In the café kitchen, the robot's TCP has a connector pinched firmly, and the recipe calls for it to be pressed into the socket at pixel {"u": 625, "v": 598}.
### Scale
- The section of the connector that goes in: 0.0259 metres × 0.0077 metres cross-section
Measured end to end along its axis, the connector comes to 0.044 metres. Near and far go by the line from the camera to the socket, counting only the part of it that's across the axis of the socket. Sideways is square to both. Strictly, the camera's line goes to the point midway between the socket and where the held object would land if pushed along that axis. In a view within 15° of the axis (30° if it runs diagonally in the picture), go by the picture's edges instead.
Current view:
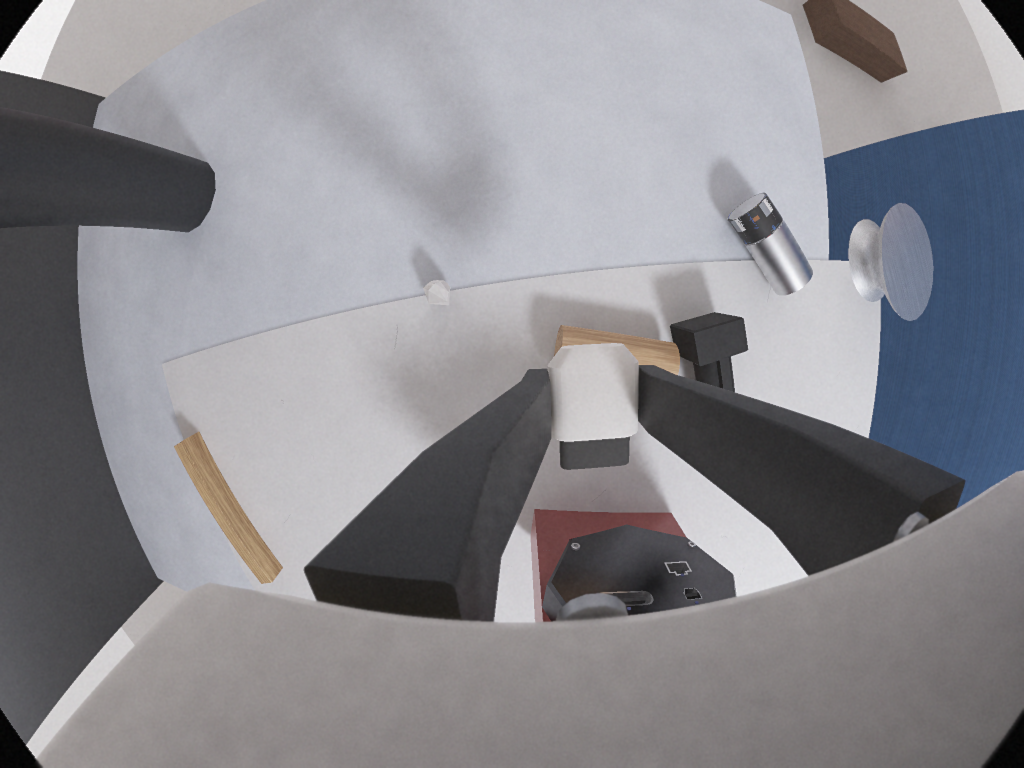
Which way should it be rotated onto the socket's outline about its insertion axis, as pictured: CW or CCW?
CCW
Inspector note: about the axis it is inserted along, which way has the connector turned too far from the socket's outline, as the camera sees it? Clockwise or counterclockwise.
clockwise
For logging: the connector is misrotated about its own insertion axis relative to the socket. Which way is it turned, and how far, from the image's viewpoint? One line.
clockwise 2 degrees
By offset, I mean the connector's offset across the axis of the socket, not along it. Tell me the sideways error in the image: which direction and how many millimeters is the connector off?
Left, 28 mm
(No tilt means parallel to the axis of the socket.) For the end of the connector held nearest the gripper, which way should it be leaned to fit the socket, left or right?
right
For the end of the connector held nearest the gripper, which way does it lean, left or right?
left
